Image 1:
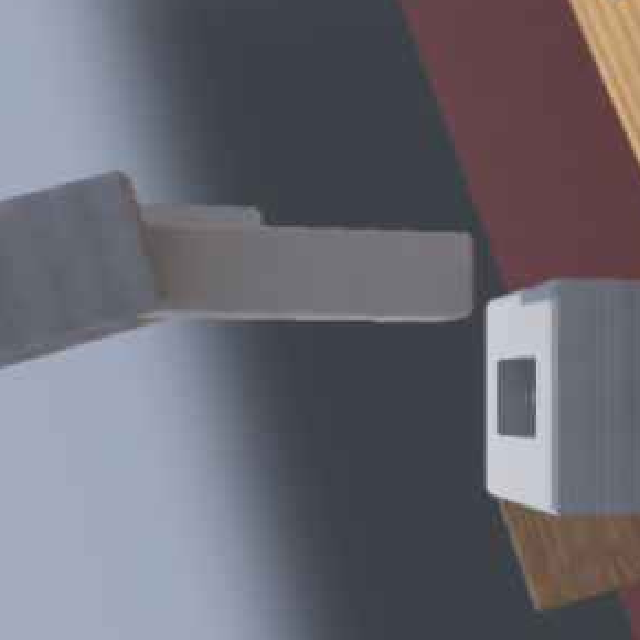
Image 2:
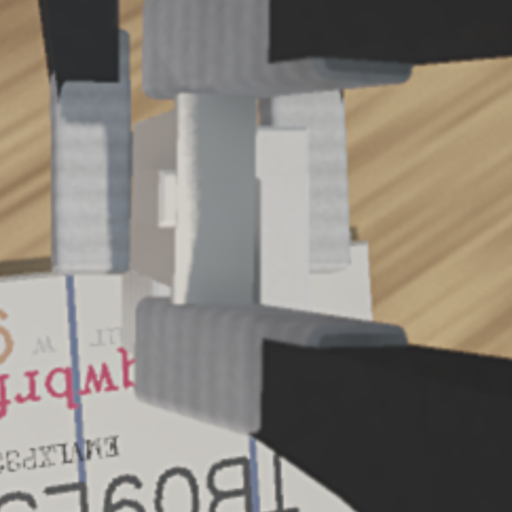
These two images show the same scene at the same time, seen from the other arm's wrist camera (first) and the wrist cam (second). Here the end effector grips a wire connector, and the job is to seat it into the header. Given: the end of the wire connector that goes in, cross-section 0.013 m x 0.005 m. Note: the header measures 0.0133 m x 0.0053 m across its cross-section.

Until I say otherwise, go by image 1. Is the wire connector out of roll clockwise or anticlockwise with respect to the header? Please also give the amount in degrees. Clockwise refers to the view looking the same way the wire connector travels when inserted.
clockwise, 1°
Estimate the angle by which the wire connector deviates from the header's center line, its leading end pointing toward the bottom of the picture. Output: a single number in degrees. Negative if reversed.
0
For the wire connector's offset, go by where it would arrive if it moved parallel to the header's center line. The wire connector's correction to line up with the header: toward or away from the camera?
Away
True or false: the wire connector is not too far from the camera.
True
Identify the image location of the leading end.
(456, 279)
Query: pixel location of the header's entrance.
(515, 397)
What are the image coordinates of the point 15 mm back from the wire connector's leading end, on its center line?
(209, 274)
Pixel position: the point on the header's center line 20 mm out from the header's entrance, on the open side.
(204, 397)
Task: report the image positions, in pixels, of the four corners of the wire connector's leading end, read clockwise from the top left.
(440, 247), (474, 232), (473, 316), (440, 321)
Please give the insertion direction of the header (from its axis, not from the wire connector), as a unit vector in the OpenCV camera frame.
[0.96, 0.00, 0.28]
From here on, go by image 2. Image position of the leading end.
(159, 197)
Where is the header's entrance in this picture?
(232, 249)
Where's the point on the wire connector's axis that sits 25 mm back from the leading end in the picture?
(211, 199)
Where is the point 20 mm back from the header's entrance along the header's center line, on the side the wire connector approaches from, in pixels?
(283, 259)
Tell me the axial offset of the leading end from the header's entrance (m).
0.0048 m
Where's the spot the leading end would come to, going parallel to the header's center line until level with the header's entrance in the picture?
(151, 197)
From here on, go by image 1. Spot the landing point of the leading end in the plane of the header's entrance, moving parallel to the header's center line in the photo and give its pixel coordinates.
(529, 281)
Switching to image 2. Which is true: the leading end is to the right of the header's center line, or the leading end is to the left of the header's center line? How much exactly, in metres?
left, 0.0074 m
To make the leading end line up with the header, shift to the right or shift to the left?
right
